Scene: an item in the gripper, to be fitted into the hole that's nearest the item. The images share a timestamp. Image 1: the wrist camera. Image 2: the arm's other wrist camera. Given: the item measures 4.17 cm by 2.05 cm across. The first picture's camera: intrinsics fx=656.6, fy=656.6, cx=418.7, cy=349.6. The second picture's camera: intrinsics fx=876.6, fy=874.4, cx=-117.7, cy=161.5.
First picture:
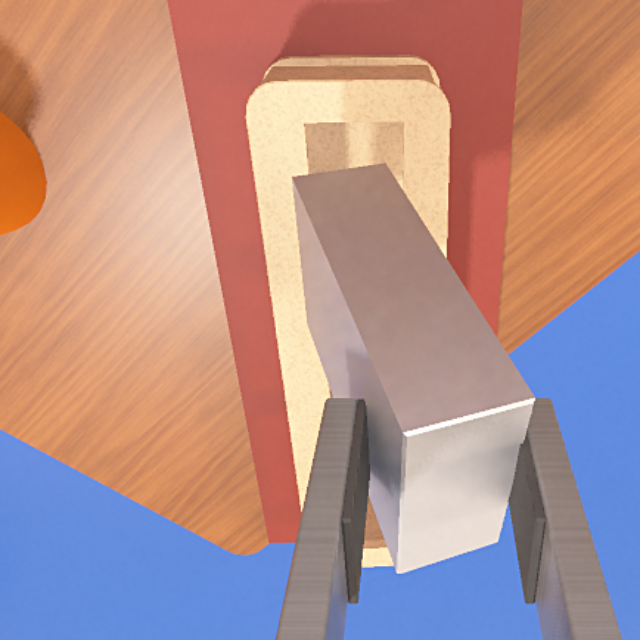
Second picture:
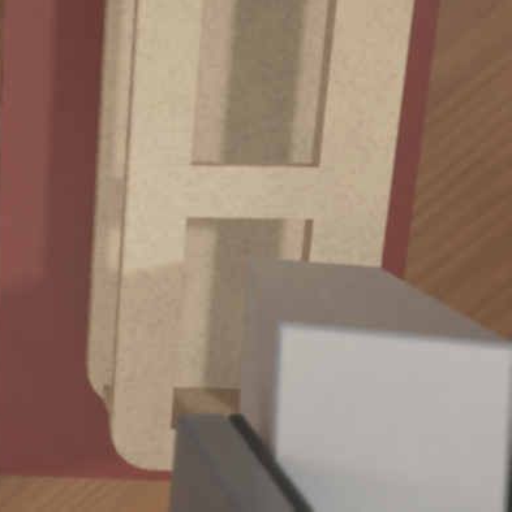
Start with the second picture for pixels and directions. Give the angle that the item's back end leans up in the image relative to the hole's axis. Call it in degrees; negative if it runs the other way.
12
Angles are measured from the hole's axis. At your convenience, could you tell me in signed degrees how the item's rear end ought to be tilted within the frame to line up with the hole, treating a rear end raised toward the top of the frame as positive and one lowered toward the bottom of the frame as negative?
-12°
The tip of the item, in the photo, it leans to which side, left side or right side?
right
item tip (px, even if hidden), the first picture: (342, 248)
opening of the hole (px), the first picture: (358, 210)
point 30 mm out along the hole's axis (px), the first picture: (356, 260)
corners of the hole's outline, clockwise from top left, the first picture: (303, 122), (403, 121), (405, 285), (319, 287)
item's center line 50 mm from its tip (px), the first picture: (416, 404)
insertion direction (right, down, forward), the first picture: [-0.06, -0.55, 0.83]
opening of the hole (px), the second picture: (239, 327)
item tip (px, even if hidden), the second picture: (304, 380)
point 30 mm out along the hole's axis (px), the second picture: (300, 397)
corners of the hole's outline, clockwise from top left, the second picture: (186, 216), (313, 219), (290, 432), (170, 429)
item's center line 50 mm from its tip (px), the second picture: (349, 475)
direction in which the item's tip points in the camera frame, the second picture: [0.35, 0.01, 0.94]
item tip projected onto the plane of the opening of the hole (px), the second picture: (256, 327)
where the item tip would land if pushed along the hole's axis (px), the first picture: (346, 210)
